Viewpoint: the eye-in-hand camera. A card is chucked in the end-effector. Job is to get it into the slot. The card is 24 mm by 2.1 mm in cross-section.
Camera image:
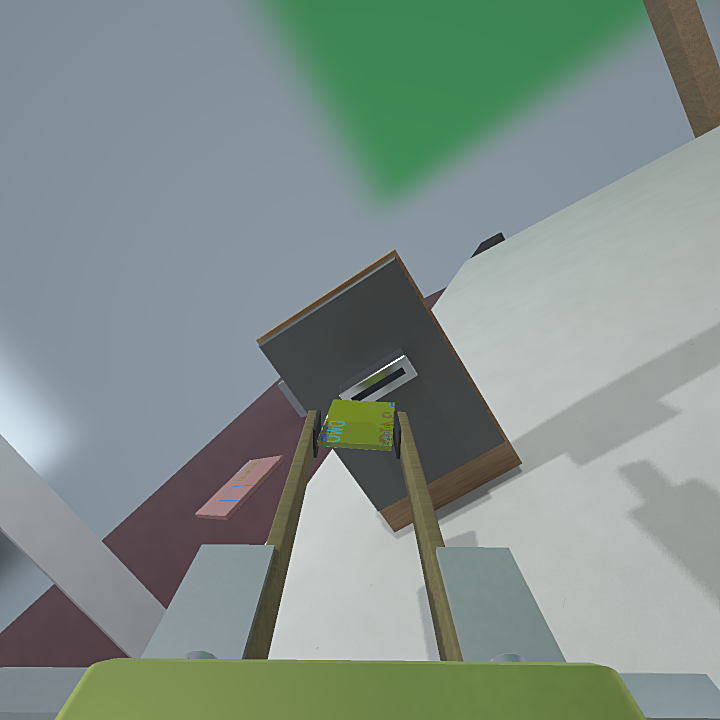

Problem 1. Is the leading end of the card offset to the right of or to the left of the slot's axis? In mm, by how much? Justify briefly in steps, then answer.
Leading end at (363, 403), slot at (378, 385)
Gap along the axis ≈ 10.7 mm
Pushed straight in, it lands at (363, 393)
Its miss has a component of 15.1 px left
Scale that way ≈ 2.41 px/mm
Offset = 15.1 / 2.41 = 6.3 mm
Answer: Left, 6.3 mm
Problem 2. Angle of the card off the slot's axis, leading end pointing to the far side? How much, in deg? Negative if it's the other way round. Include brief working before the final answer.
Leading end at (363, 403)
30 mm back along its center line: (354, 442)
If it were straight, that would be at (364, 437)
The difference has a component of 5.2 px to the far side
At about 2.86 px/mm, that's 5.2 / 2.86 = 1.8 mm
Its rear end leans asin(1.8 / 30) = 3° that way, so its leading end points to the near side
Answer: -3
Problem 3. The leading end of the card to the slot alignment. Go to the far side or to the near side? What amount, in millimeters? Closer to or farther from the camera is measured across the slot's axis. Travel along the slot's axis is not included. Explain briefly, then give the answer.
Leading end at (363, 403), slot at (378, 385)
Gap along the axis ≈ 10.7 mm
Pushed straight in, it lands at (363, 393)
Its miss has a component of 6.9 px to the far side
Scale that way ≈ 2.28 px/mm
Offset = 6.9 / 2.28 = 3.0 mm
Answer: Near side, 3.0 mm
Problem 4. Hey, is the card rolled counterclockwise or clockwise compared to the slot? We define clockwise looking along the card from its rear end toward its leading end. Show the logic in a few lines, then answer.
Across its leading end, its midline runs from (333, 401) to (394, 404)
Matched to the slot, that would run from (338, 416) to (390, 389)
So it's rolled about 33° clockwise
Answer: Clockwise
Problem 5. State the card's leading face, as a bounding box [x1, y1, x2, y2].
[333, 399, 394, 407]
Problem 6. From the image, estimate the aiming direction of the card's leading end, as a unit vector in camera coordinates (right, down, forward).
[0.11, -0.32, 0.94]
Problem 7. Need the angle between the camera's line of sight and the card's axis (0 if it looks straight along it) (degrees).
26 deg
